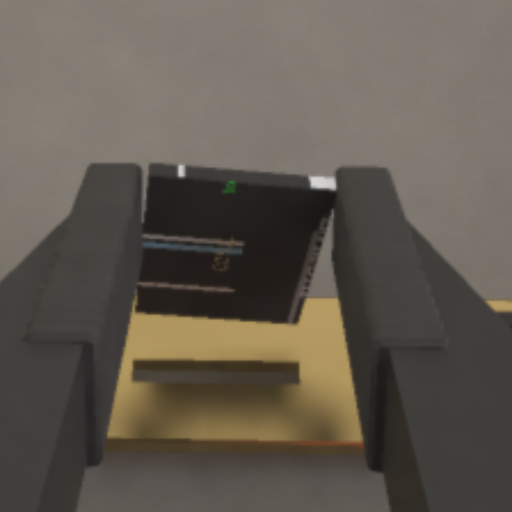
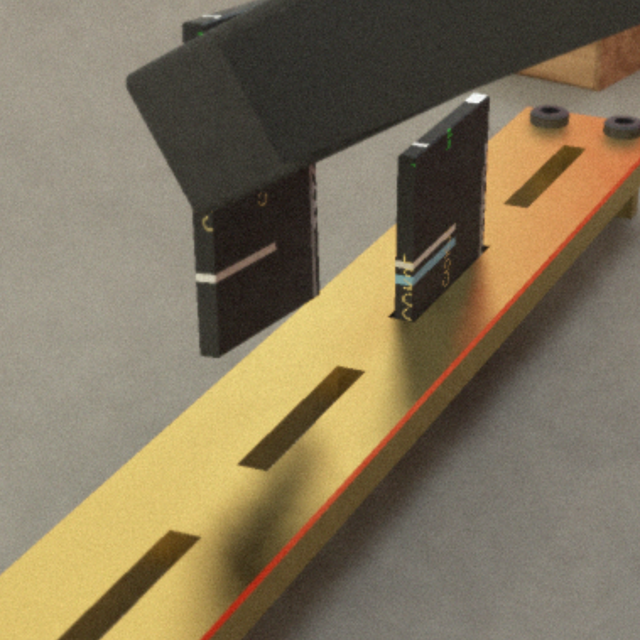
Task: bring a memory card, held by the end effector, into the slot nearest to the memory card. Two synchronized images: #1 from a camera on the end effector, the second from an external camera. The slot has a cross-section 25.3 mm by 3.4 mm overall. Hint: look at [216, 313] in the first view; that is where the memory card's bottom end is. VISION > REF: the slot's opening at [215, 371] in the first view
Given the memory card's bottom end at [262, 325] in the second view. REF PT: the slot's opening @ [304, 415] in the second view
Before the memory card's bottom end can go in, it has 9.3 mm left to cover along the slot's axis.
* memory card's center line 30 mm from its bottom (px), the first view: [242, 185]
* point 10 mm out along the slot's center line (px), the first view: [215, 342]
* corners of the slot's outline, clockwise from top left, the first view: [133, 358], [299, 361], [300, 384], [130, 381]
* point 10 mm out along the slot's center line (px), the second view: [303, 327]
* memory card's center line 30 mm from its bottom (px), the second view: [249, 26]
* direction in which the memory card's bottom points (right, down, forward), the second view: [0.02, 0.93, 0.36]
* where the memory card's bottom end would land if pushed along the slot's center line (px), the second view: [263, 407]
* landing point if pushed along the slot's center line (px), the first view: [217, 340]

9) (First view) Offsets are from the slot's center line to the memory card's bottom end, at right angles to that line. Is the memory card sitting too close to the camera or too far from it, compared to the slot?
Too far

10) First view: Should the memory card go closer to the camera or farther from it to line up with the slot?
Closer

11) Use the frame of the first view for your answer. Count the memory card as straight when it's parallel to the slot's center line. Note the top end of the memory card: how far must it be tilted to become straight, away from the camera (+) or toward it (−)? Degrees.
-4.8°

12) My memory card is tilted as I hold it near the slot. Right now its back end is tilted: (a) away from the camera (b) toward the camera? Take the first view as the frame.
a

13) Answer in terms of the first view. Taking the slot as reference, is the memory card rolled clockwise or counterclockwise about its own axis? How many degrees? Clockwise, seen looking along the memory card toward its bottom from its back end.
0.0°

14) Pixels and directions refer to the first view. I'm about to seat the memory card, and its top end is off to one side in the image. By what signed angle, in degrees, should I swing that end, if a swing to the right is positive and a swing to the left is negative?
-6.7°

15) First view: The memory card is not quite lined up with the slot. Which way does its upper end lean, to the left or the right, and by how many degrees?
To the right, 6.7°
